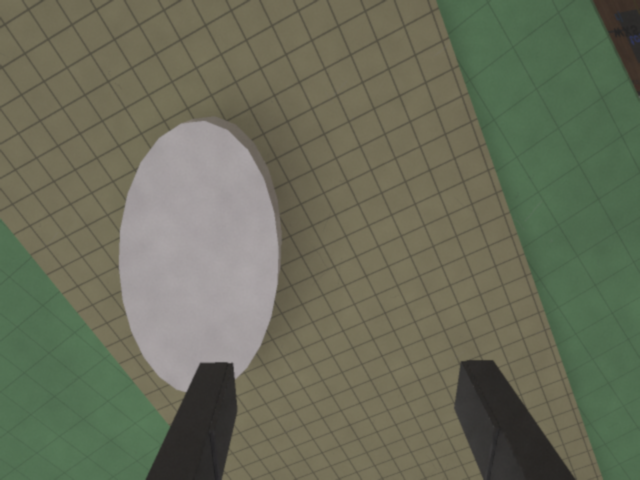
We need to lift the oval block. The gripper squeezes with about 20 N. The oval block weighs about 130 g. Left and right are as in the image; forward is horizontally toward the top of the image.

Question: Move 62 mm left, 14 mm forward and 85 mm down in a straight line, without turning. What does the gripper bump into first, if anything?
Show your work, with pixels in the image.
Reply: Path of the gripper's tip: (346, 385) to (208, 244)
Height above the table: 87 mm to 2 mm
After 87 mm, a finger hits the oval block at (144, 244).
Answer: The oval block
